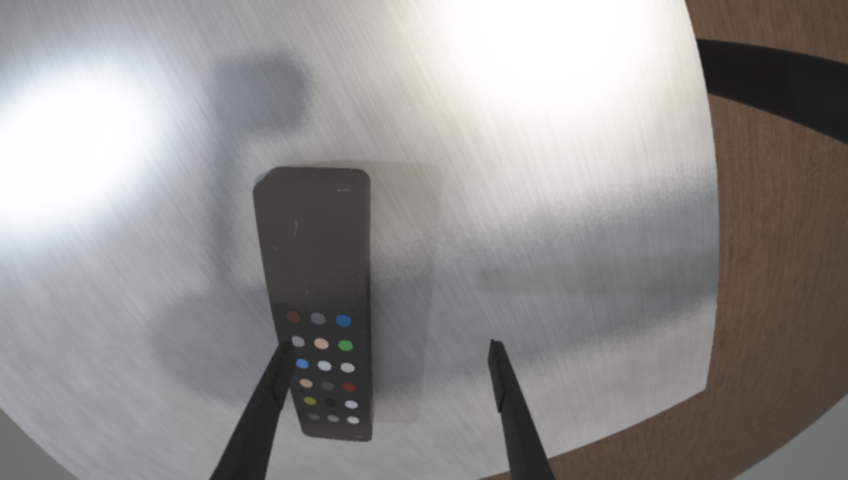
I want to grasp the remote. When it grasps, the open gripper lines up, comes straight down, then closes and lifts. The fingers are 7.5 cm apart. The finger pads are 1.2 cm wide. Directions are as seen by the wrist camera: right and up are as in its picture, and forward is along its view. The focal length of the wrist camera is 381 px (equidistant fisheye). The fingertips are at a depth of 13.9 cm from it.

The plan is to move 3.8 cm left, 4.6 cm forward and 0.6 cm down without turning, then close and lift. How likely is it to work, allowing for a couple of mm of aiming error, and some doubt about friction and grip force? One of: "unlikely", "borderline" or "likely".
likely
